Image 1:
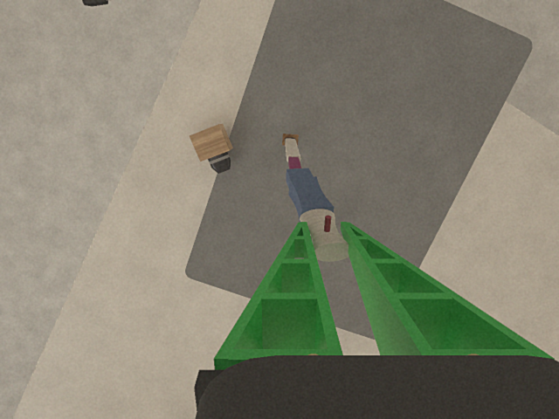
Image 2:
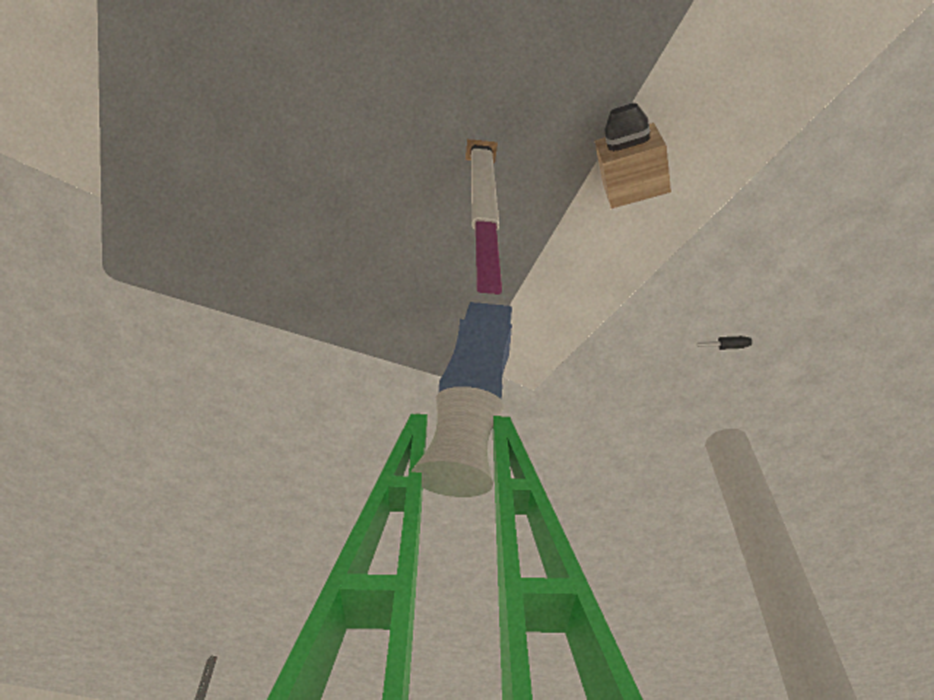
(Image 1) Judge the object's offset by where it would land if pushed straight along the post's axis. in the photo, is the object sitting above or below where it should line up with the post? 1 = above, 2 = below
1
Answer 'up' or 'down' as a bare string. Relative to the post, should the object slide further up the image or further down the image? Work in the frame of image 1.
down
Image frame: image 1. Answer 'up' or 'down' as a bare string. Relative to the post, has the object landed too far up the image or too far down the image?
up
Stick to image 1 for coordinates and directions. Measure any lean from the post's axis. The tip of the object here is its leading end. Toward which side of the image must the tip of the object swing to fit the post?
Right
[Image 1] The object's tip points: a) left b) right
a
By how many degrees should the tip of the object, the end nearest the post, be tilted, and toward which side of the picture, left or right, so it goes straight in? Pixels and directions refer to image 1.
8.0° to the right
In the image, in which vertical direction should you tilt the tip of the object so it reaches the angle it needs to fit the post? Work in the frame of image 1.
Down
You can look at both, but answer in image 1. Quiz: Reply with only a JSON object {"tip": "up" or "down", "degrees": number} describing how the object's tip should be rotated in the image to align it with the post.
{"tip": "down", "degrees": 8.7}
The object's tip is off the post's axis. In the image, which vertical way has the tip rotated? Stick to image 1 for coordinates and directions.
Up
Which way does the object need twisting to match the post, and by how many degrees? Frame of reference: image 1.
Clockwise, 4.1°
